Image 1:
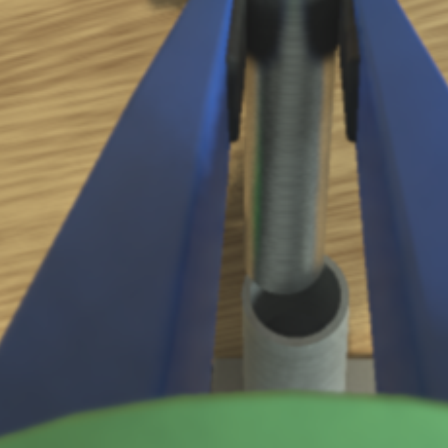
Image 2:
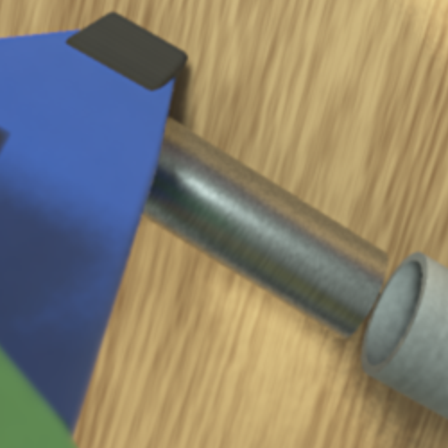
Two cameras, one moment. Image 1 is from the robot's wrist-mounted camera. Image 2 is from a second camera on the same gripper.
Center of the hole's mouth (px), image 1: (295, 292)
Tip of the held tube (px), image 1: (283, 257)
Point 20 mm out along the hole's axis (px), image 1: (296, 227)
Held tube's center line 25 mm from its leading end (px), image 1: (286, 171)
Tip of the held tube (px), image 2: (363, 293)
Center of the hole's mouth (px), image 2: (393, 310)
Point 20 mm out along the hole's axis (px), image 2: (306, 261)
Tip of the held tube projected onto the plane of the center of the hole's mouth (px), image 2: (385, 306)
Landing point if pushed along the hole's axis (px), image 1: (283, 274)
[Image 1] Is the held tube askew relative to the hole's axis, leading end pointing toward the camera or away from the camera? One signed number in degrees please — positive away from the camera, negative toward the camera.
-1.7
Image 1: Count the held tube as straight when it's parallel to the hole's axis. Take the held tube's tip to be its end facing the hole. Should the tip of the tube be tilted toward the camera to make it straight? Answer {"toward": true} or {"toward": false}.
{"toward": false}
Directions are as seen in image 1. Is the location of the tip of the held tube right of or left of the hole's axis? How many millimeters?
3 mm left
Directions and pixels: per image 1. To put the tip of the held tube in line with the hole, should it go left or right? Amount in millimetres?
3 mm right
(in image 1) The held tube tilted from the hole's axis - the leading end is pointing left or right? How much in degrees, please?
1.3° left
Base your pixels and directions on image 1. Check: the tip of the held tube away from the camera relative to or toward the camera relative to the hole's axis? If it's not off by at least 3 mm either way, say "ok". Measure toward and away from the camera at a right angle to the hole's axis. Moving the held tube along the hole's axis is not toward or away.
Away
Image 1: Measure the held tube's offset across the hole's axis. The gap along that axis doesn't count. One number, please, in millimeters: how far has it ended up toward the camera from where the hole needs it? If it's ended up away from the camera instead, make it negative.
-5 mm
